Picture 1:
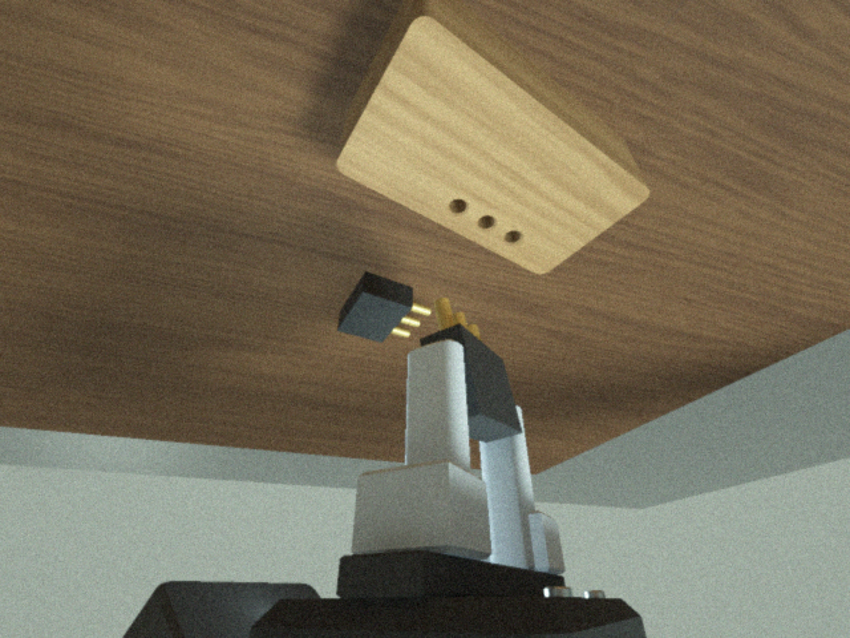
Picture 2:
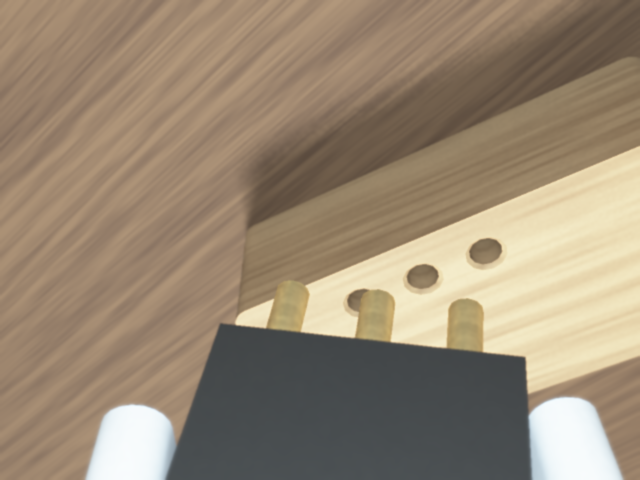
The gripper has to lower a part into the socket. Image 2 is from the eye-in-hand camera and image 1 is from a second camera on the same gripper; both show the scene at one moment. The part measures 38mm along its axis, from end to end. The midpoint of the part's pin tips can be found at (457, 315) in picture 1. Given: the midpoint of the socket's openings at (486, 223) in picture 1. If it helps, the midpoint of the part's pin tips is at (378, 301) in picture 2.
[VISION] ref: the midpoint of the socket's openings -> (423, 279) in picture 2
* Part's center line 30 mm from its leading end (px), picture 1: (477, 402)
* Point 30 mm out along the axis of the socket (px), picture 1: (495, 294)
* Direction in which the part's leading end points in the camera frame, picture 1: [-0.16, -0.87, 0.47]
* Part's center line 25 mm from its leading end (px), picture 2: (355, 457)
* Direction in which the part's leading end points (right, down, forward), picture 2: [0.16, -0.66, 0.73]
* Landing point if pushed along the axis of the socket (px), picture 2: (367, 200)
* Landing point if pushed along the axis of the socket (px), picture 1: (454, 259)

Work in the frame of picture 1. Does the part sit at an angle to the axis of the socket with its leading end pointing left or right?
Left

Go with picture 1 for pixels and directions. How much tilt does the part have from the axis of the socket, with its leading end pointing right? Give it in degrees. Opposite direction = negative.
-8

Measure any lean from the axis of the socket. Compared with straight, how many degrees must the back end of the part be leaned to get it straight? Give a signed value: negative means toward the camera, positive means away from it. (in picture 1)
-8°

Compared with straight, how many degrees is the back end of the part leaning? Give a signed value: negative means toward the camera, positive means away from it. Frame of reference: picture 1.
+8°

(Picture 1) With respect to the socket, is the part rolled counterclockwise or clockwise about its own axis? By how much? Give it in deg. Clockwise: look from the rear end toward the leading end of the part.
Clockwise, 27 degrees

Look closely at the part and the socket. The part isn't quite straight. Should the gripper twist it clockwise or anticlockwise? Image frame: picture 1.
anticlockwise

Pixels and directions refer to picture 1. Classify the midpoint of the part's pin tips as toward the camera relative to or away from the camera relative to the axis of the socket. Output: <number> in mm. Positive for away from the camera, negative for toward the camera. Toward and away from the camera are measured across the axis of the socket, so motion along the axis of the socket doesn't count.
15.7

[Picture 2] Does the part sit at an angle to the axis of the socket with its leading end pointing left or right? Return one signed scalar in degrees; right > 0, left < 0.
11

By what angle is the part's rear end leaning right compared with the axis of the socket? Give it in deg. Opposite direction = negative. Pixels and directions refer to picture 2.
-11
